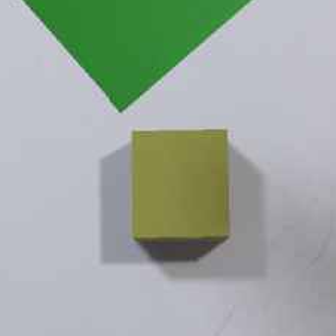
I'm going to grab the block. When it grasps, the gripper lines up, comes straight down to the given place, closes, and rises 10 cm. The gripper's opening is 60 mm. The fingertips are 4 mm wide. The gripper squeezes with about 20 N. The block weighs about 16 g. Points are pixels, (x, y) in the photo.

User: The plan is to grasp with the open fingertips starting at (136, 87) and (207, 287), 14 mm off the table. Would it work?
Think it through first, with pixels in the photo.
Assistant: Way in: clear.
The fingers overlap it by 8 mm from their tips.
Width at the pads: 32 mm
Once gripped, the pads press on it about 20° from head-on.
Weight: about 16 g
Center of mass: (180, 186), 3 mm horizontally from the middle of where it's gripped
The pads can hold that.
Answer: Yes.
